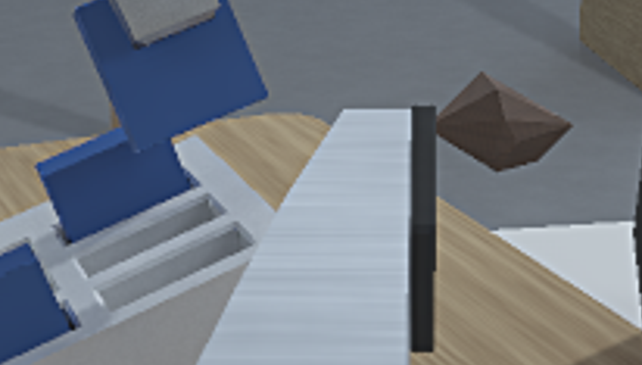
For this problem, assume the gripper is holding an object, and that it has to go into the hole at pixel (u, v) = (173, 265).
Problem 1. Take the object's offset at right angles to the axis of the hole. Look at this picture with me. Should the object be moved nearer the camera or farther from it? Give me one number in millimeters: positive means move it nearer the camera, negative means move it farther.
+9.6 mm
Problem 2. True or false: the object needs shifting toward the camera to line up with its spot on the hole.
True
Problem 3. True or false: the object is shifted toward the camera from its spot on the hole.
False
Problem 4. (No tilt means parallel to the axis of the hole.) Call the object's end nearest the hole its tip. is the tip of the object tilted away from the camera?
no
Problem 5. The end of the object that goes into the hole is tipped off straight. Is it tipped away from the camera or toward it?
toward
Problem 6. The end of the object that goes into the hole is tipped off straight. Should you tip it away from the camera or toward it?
away
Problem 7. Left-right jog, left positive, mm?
14.5 mm
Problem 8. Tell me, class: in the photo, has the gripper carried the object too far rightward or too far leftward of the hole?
It has carried it too far rightward.
